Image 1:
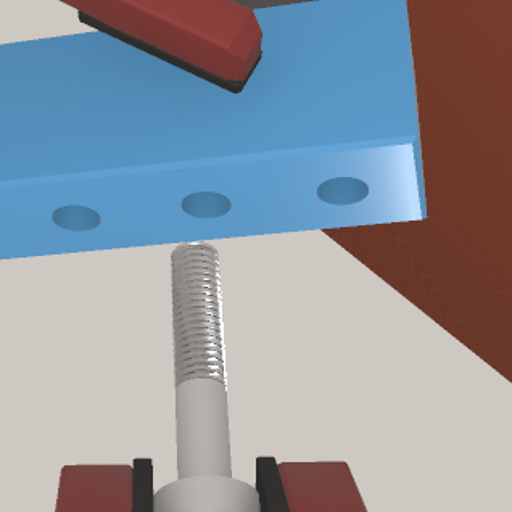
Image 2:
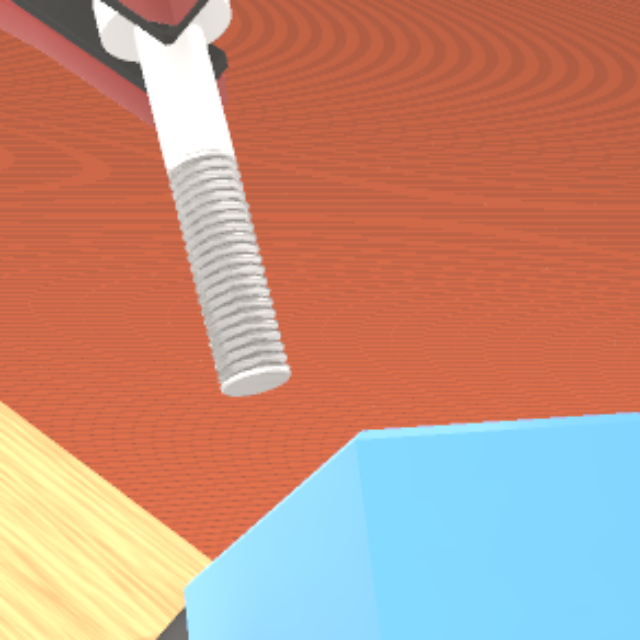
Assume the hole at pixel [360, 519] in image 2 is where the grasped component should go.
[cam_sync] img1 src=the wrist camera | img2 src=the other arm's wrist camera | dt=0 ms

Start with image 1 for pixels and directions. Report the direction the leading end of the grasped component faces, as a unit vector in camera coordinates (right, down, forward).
[-0.01, -0.79, 0.61]
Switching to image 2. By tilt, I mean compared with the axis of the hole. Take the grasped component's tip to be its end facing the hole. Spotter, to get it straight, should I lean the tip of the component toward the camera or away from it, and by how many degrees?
Away from the camera, 3°
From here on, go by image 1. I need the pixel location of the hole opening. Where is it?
(206, 205)
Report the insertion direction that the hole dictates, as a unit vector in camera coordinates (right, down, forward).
[0.04, -0.86, 0.51]
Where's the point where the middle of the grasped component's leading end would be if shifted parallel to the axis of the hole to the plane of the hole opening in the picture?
(196, 175)
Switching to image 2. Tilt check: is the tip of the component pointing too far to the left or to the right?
right
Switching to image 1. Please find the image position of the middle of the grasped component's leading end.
(194, 254)
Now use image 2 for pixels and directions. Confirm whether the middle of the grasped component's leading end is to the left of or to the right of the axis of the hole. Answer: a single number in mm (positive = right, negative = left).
-7
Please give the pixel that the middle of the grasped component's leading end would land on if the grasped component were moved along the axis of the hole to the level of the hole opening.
(273, 527)
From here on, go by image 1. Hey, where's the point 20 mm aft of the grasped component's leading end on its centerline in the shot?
(201, 396)
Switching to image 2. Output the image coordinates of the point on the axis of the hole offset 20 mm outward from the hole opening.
(330, 279)
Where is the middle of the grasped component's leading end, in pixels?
(256, 383)
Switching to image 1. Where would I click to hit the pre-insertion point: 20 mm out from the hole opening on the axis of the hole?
(203, 341)
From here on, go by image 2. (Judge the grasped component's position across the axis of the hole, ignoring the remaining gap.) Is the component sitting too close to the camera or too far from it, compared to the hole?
Too close
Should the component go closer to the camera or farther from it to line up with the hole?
Farther
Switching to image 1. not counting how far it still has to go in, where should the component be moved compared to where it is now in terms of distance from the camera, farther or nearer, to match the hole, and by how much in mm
farther, 7 mm
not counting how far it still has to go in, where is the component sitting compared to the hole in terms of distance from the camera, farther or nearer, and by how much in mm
nearer, 7 mm
